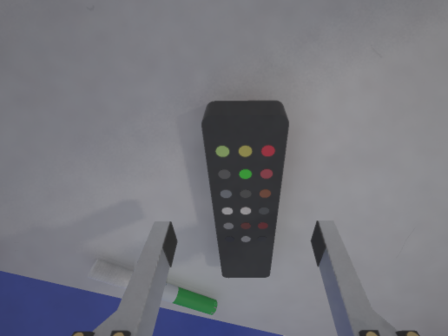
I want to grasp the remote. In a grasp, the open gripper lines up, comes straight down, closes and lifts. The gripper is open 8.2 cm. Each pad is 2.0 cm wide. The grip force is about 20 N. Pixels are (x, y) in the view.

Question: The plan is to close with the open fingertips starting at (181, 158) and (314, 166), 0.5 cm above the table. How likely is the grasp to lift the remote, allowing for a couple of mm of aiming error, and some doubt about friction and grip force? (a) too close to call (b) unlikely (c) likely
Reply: c
